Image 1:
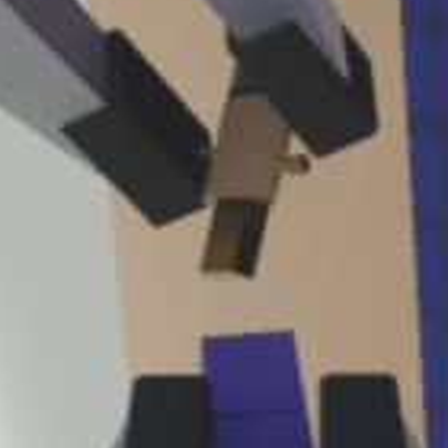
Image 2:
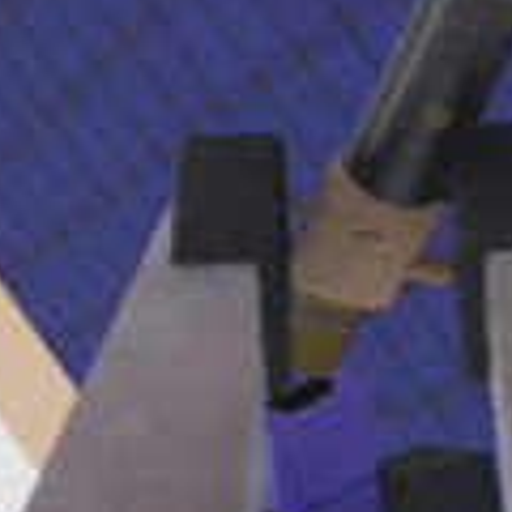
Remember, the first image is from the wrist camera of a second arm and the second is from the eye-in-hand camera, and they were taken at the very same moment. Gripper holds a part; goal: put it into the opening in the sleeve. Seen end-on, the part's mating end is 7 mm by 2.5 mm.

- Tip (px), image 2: [299, 362]
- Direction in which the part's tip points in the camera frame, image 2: [-0.38, 0.74, 0.56]

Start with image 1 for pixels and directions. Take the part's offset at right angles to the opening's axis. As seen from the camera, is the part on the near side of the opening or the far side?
near

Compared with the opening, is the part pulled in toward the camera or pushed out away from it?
Pulled in
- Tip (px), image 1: [221, 275]

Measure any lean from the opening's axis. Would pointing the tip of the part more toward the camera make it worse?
No

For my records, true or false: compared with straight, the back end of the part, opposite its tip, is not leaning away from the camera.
True
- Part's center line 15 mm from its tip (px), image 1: [250, 152]
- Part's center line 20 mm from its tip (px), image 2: [386, 185]

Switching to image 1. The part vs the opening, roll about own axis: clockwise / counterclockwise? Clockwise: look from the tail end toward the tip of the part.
Clockwise
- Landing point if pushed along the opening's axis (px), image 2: [307, 426]

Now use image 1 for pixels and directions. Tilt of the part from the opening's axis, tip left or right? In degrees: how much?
21° left

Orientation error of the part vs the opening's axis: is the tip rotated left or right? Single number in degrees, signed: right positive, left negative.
-21
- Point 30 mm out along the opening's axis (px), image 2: [269, 106]
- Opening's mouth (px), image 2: [302, 395]
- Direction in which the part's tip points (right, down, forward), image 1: [-0.21, 0.94, -0.27]
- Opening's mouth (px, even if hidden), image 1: [245, 346]
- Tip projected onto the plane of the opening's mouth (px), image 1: [229, 329]
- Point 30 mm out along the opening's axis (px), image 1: [211, 133]

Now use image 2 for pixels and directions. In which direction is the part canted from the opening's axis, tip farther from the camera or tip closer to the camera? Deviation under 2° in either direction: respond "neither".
Farther

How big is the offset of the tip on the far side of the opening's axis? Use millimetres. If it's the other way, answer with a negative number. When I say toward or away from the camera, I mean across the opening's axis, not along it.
-4.1

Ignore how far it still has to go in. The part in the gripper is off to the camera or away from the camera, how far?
To the camera, 4.1 mm.
